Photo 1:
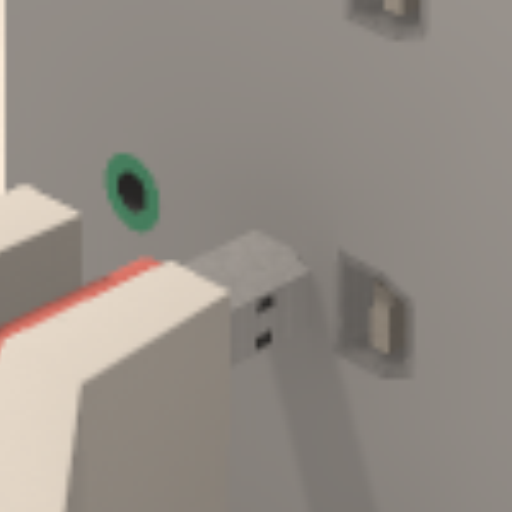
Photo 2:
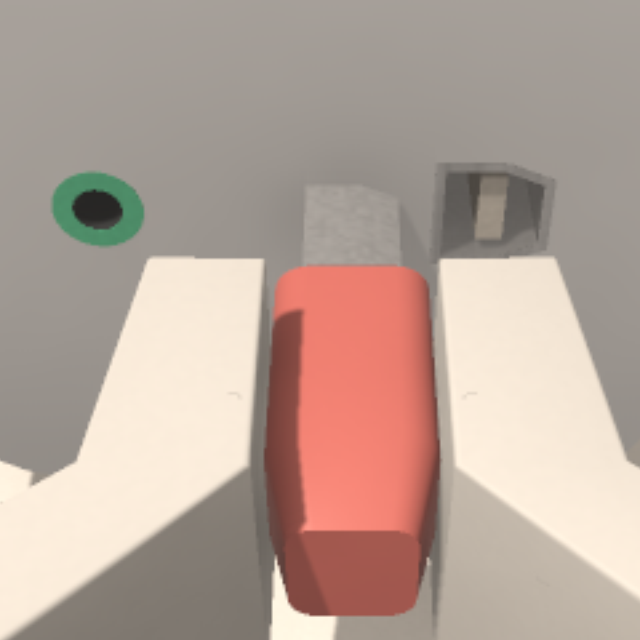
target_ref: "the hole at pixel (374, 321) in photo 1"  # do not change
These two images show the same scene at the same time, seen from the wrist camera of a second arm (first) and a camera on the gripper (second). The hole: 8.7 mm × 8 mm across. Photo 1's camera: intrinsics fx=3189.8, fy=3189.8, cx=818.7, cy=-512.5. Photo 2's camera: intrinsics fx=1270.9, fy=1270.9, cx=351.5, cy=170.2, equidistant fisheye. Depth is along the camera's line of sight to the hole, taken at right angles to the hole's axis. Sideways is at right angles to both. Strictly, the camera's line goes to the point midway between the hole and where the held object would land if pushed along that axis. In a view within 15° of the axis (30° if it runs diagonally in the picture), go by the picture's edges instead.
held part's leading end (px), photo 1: (284, 282)
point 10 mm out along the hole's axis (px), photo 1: (290, 365)
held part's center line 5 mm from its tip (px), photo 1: (242, 303)
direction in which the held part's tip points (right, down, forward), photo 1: [0.61, -0.18, 0.77]
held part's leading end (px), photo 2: (352, 222)
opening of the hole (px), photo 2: (492, 215)
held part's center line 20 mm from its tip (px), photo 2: (352, 405)
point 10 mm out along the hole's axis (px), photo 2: (503, 298)
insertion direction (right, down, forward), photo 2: [0.00, -0.60, 0.80]
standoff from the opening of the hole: 0.1 mm
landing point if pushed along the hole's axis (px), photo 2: (352, 221)
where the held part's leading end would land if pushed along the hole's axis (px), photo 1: (285, 282)

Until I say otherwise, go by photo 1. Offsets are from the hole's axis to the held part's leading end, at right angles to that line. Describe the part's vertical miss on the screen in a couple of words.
Too far up

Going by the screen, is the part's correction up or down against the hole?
The correction is down on the screen.

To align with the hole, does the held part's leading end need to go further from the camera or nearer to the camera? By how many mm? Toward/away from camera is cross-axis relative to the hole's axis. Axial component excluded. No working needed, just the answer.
9.2 mm nearer
